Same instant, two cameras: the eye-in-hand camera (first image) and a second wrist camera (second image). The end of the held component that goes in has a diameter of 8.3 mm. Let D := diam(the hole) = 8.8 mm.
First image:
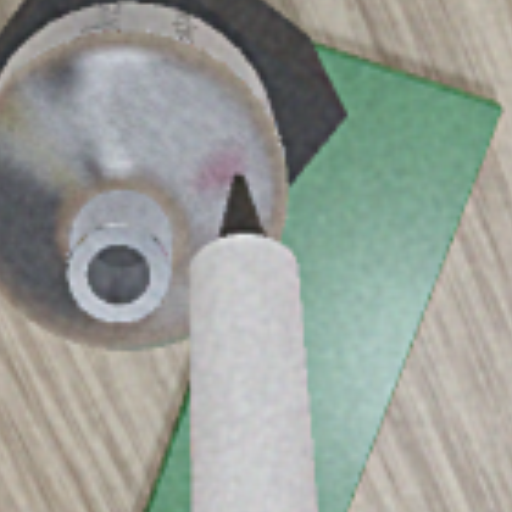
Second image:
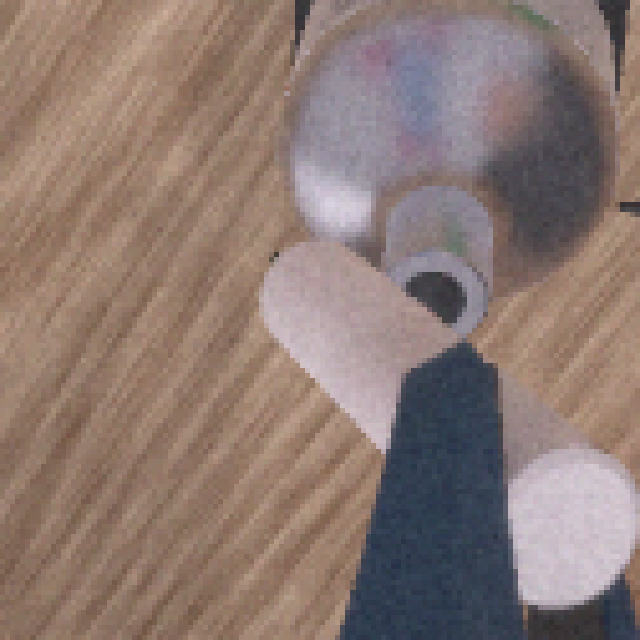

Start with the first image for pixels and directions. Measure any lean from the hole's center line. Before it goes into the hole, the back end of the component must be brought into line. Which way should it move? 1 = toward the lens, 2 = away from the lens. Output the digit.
1

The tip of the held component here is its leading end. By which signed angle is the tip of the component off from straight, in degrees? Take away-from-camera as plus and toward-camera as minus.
-29°

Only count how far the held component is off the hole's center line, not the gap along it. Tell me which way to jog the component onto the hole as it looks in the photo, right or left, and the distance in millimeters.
Left, 17 millimeters

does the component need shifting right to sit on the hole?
no

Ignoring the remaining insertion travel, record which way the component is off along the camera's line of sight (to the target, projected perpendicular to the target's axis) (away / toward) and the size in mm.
Toward, 13 mm

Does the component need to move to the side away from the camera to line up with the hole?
Yes

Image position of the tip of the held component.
(238, 177)

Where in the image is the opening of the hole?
(118, 275)

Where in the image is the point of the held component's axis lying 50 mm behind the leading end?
(253, 483)

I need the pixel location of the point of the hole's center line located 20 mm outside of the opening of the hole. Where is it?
(114, 325)

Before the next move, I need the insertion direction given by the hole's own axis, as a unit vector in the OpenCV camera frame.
[-0.01, -0.24, 0.97]

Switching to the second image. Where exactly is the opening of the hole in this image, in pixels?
(433, 299)

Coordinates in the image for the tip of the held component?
(276, 259)

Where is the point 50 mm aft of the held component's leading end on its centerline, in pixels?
(405, 377)

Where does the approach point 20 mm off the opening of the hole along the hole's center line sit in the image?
(424, 390)

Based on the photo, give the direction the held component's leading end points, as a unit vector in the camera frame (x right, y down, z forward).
[-0.35, -0.04, 0.94]

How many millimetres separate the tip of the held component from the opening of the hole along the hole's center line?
0 mm

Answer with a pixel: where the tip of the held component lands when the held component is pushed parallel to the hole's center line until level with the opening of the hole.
(276, 257)

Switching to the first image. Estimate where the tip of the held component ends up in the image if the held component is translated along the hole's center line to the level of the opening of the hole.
(238, 176)

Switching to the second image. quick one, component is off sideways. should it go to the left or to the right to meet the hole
to the right
